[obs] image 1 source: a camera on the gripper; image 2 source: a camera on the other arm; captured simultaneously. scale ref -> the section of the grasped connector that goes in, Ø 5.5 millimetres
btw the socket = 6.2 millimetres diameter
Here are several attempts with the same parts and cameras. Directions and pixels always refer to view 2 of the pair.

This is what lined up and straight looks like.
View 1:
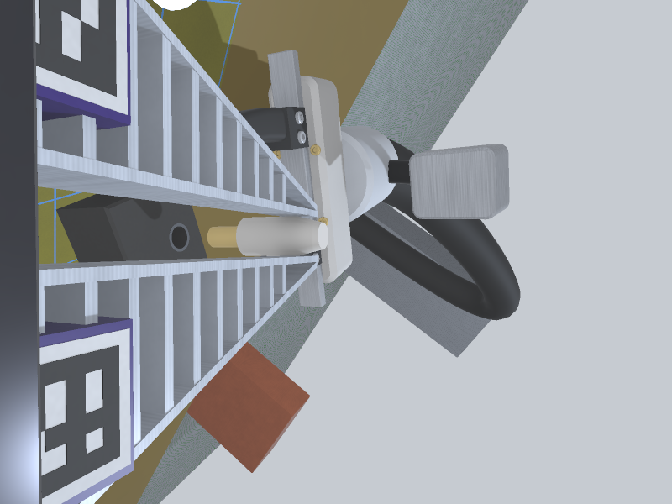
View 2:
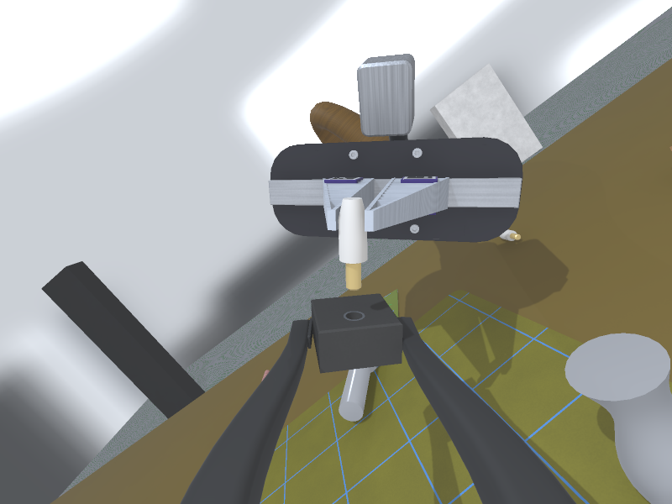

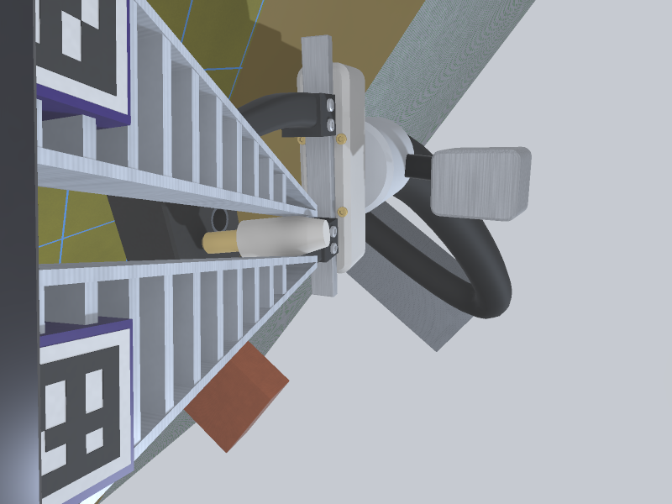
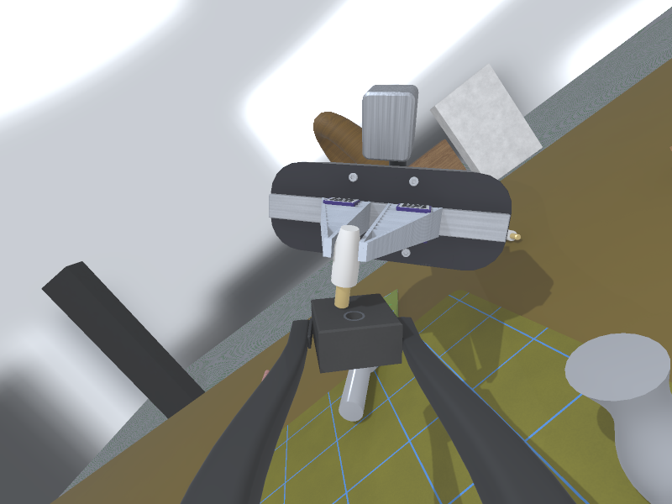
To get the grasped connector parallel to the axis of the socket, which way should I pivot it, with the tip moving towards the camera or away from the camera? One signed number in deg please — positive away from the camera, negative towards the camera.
-8
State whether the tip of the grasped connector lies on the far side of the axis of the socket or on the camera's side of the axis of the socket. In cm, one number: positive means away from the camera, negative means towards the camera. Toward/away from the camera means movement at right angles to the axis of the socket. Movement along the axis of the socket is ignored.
0.75
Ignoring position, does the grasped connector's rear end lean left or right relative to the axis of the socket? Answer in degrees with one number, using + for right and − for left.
7
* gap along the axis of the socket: 0.05 cm

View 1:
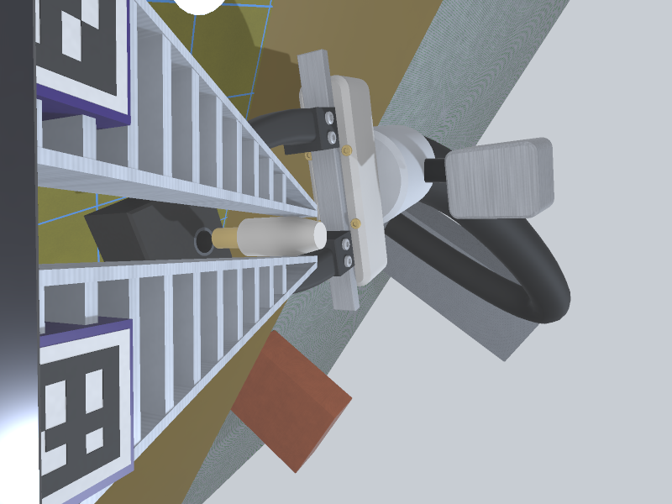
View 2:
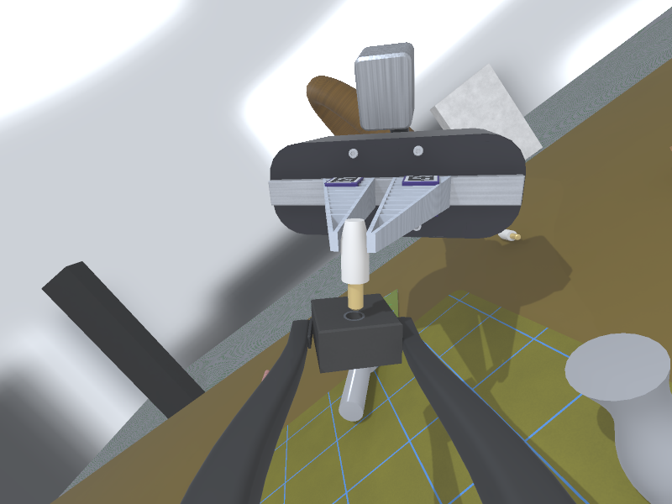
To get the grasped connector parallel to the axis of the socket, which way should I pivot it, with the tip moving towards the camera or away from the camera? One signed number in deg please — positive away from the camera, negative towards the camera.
0
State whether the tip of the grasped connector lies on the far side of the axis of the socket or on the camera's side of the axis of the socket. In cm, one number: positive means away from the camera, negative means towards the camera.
-0.10
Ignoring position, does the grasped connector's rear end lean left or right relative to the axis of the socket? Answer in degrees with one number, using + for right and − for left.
0
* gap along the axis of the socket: 0.35 cm

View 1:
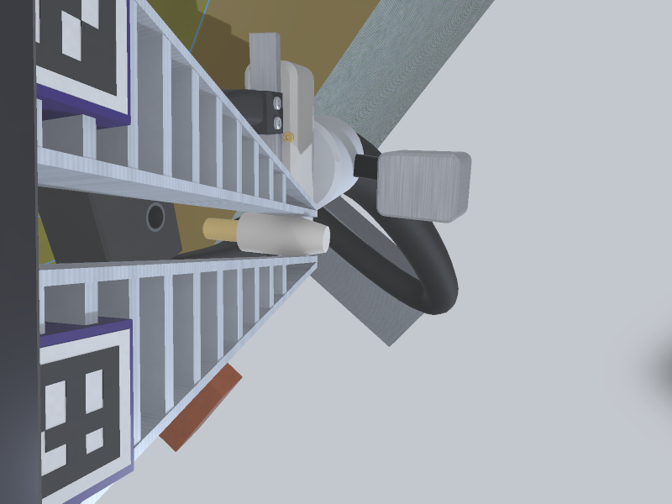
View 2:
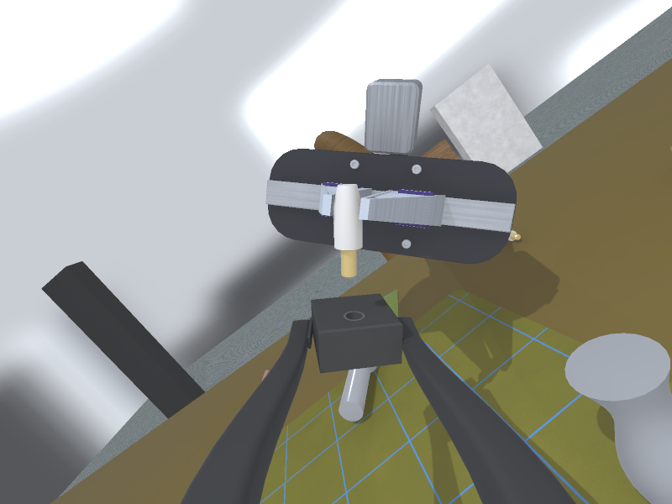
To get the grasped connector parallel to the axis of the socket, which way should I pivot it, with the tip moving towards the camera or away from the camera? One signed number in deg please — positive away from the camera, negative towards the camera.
0
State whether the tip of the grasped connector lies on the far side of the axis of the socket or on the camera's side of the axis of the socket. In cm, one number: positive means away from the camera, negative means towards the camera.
0.04
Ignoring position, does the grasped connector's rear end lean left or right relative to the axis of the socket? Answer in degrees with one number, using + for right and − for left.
0
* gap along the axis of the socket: 1.51 cm
